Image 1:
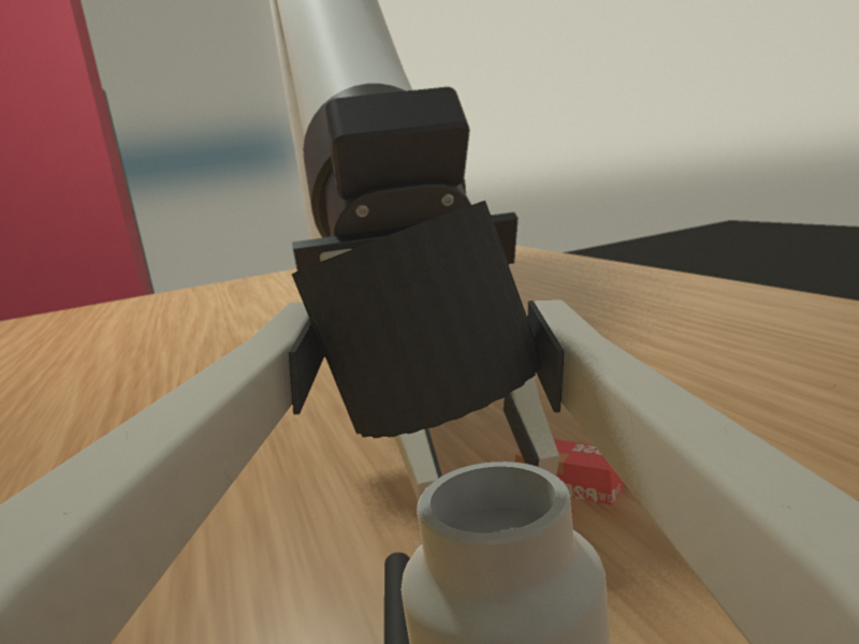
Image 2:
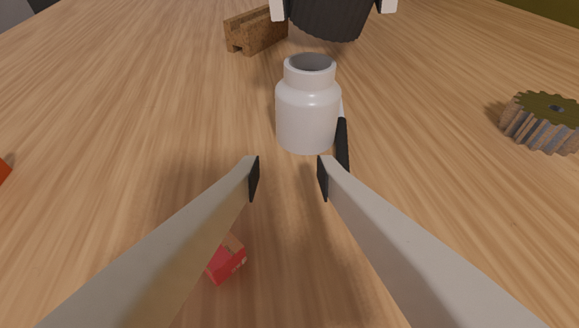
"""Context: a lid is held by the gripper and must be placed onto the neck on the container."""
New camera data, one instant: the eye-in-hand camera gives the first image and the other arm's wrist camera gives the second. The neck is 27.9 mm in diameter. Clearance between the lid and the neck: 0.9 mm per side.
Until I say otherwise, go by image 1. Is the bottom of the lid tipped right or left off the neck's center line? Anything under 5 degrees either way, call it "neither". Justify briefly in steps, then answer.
Bottom at (447, 392)
20 mm back along its center line: (407, 287)
If it were straight, that would be at (433, 282)
The difference has a component of 26.5 px left
At about 5.78 px/mm, that's 26.5 / 5.78 = 4.6 mm
Its top leans asin(4.6 / 20) = 13° that way, so its bottom points right
=> Right
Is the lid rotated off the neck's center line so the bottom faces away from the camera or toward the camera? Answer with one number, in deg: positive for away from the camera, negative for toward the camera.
-6
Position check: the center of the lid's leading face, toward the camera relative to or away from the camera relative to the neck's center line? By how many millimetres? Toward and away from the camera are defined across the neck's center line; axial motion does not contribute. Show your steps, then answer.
Image 1: bottom at (447, 392), neck at (492, 496)
Image 2: bottom at (324, 22), neck at (310, 61)
Let g be the gap along the axis, d the offset away from image 1's camera, and s the offset to the right in image 1
s ≈ -5.6 mm
In image 1 it looks 18.6 mm out along the axis: 0.87 g + 0.5 d + 0.01 s = 18.6
In image 2 it looks 17.5 mm out along the axis: 0.92 g - 0.38 d + 0.04 s = 17.5
Solving: g = 20.2 mm, d = 2.2 mm
=> 2.2 mm away
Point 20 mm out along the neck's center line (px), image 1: (479, 394)
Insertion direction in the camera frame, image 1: [0.13, 0.96, 0.24]
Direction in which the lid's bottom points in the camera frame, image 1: [0.35, 0.93, 0.13]
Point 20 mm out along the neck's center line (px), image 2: (312, 20)
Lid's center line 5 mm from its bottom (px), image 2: (327, 10)
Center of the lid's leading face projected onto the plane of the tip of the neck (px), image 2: (320, 64)
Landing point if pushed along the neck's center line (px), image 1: (461, 493)
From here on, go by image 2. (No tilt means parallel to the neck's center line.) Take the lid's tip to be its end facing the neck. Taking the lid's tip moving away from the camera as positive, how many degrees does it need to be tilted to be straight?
-7°
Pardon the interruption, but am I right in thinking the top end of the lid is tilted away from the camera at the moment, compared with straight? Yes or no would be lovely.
No
